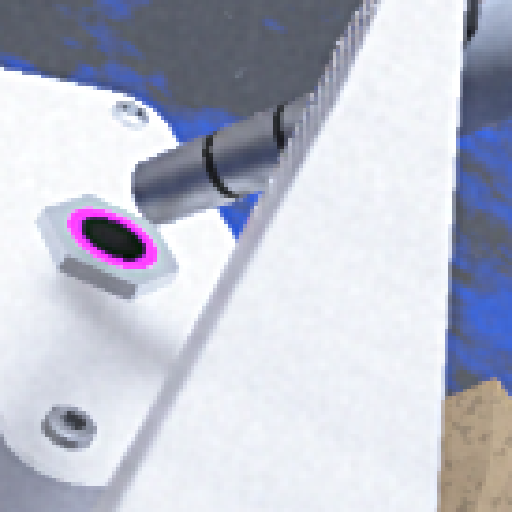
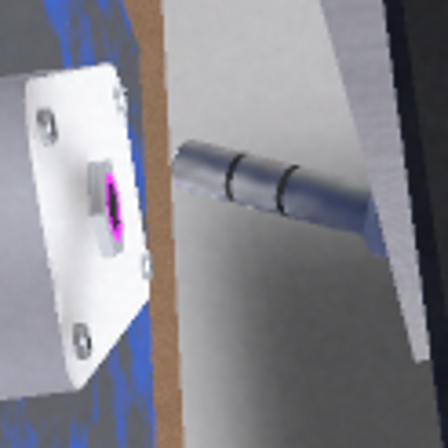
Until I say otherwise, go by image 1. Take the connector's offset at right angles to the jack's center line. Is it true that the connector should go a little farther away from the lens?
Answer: Yes
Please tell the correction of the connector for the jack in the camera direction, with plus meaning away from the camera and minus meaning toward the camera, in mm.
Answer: +10.0 mm
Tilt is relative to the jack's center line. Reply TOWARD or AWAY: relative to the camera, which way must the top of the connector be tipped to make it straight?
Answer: AWAY
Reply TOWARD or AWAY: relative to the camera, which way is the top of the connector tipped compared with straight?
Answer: TOWARD
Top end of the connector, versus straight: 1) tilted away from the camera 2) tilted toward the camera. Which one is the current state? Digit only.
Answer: 2
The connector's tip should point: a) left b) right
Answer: b
